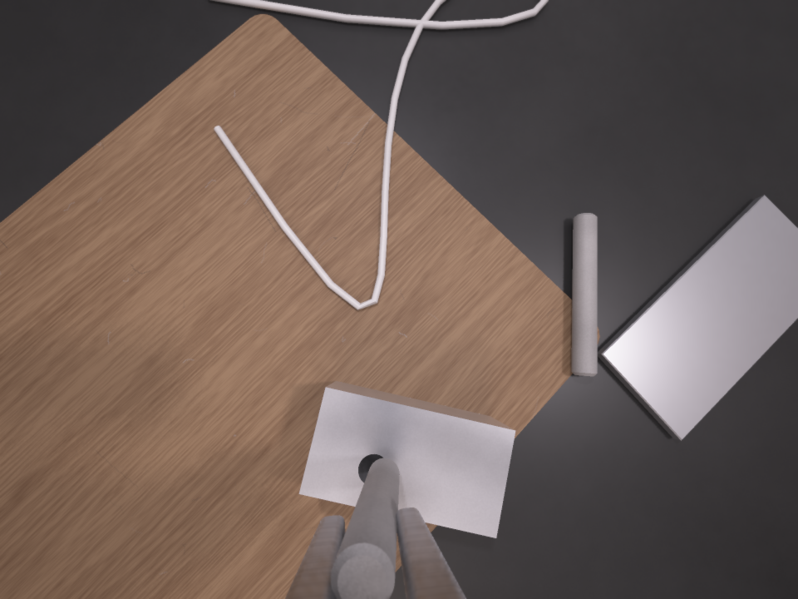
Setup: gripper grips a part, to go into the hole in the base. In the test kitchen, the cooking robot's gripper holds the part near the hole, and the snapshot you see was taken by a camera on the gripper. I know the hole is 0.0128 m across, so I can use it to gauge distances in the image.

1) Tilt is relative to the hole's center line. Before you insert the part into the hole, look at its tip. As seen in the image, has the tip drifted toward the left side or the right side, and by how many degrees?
The right side, 3 degrees
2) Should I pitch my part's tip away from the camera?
No.
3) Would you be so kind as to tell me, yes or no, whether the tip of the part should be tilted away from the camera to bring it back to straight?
No
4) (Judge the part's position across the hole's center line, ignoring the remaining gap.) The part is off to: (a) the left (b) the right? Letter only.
b
